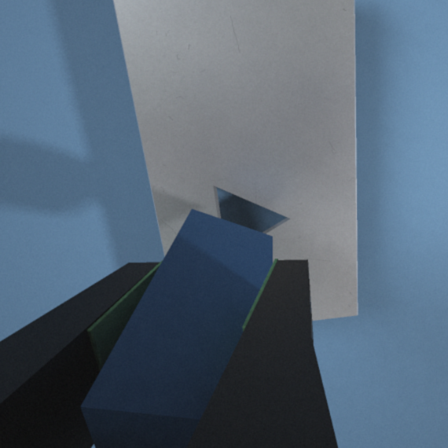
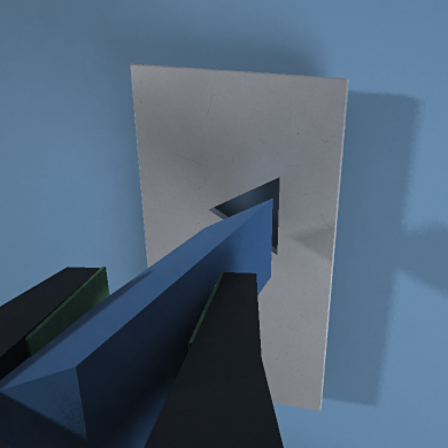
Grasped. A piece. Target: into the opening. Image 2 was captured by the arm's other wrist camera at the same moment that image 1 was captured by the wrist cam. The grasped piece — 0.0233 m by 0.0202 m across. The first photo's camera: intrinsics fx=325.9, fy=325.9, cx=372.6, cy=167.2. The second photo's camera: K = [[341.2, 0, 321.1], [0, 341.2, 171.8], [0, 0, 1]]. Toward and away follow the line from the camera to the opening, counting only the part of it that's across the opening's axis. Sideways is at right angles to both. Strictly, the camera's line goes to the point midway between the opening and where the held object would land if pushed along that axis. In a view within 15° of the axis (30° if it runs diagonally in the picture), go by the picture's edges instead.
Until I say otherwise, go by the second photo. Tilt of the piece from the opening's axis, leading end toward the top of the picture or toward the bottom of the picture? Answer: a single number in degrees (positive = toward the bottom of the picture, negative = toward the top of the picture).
+1
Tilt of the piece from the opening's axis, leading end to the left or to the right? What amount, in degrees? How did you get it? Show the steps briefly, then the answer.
Leading end at [248, 235]
50 mm back along its center line: [90, 386]
If it were straight, that would be at [128, 399]
The difference has a component of 39.2 px to the left
At about 6.83 px/mm, that's 39.2 / 6.83 = 5.7 mm
Its tail end leans asin(5.7 / 50) = 7° that way, so its leading end points to the right
Answer: 7° right
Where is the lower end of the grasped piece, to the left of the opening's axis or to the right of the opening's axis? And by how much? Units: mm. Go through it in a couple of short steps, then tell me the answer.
Leading end at [248, 235], opening at [254, 214]
Gap along the axis ≈ 13.5 mm
Pushed straight in, it lands at [262, 215]
Its miss has a component of 8.0 px to the right
Scale that way ≈ 3.11 px/mm
Offset = 8.0 / 3.11 = 2.6 mm
Answer: 2.6 mm right
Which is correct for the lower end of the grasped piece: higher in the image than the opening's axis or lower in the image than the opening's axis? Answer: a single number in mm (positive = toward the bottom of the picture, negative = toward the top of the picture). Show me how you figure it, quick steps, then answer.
Leading end at [248, 235], opening at [254, 214]
Gap along the axis ≈ 13.5 mm
Pushed straight in, it lands at [262, 215]
Its miss has a component of 0.7 px toward the bottom of the picture
Scale that way ≈ 2.97 px/mm
Offset = 0.7 / 2.97 = 0.2 mm
Answer: +0.2
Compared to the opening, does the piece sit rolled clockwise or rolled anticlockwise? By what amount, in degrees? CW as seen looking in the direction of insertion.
0°
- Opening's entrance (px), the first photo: [243, 221]
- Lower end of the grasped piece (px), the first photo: [224, 242]
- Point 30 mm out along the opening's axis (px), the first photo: [217, 276]
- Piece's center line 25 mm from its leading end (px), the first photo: [208, 299]
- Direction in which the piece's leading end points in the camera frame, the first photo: [-0.28, -0.29, 0.92]
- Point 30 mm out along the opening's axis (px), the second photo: [214, 265]
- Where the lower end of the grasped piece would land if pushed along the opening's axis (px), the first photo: [234, 222]
